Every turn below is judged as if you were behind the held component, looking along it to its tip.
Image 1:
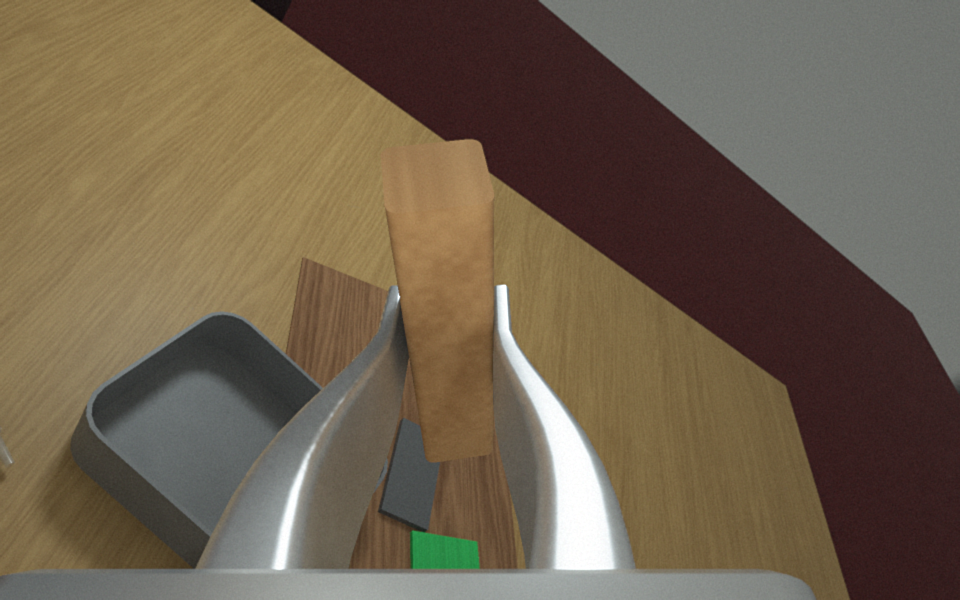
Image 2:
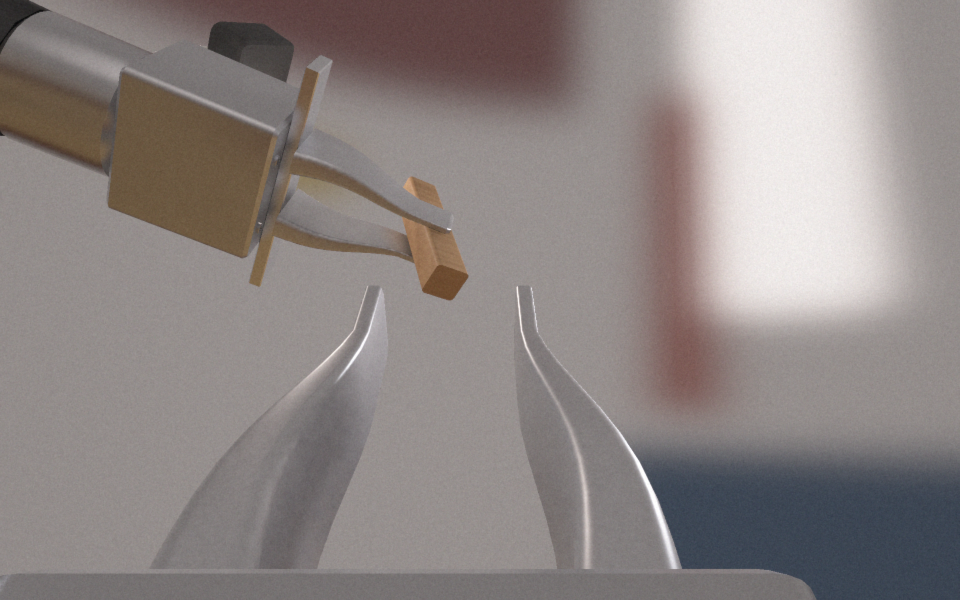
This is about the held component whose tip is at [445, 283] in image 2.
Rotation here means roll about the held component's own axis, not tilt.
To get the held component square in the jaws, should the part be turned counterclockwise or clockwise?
Clockwise
